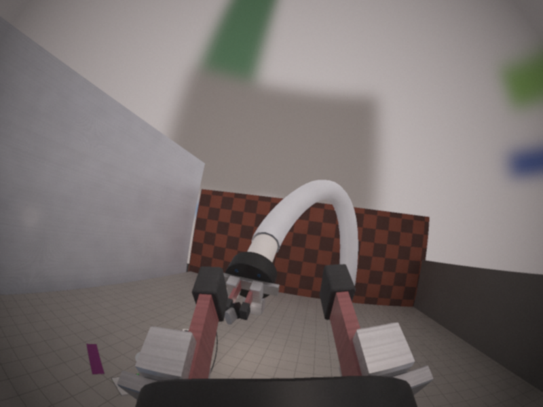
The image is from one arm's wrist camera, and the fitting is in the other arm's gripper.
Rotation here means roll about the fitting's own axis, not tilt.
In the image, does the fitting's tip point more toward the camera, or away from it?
toward

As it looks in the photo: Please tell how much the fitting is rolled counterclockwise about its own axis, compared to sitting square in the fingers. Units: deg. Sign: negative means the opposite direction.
28
